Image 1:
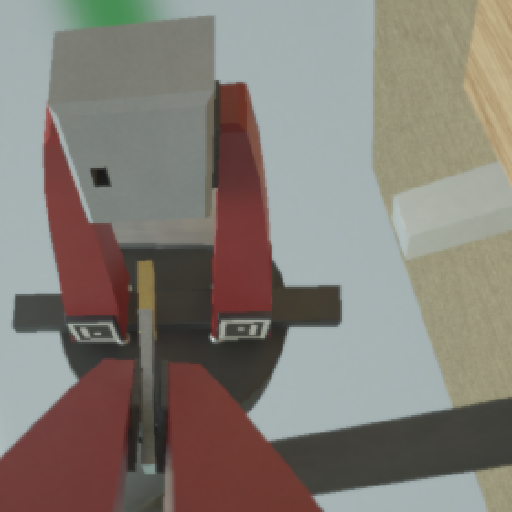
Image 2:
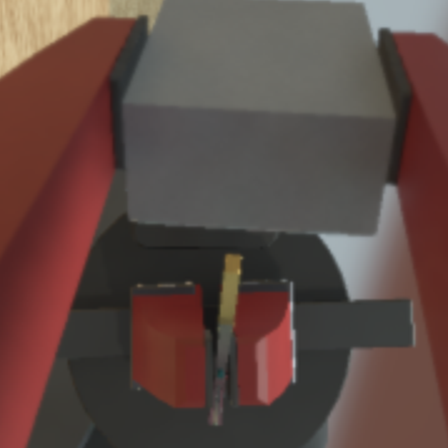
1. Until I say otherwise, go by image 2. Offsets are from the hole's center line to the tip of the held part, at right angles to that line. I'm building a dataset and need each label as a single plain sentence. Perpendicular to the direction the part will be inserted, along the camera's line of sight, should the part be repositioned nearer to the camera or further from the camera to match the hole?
It should be repositioned nearer to the camera.

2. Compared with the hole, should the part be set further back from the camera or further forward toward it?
Further forward

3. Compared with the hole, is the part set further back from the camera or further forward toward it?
Further back

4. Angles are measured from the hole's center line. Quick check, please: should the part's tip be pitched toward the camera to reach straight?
No

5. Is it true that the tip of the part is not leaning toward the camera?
No

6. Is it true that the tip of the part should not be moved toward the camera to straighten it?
Yes

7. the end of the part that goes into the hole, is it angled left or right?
right

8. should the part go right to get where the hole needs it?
yes
